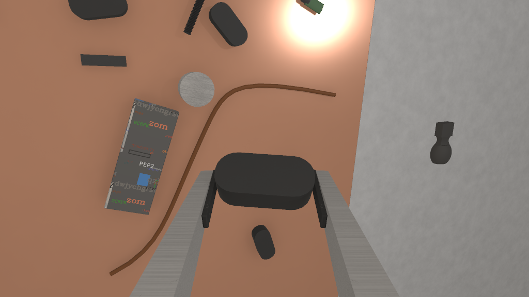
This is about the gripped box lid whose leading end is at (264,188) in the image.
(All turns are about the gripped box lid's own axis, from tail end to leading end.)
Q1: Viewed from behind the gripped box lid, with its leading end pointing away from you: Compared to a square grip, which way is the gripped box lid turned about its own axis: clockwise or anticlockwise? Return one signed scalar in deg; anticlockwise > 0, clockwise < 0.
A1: -4
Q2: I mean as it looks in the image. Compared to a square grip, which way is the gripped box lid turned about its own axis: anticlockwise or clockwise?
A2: clockwise
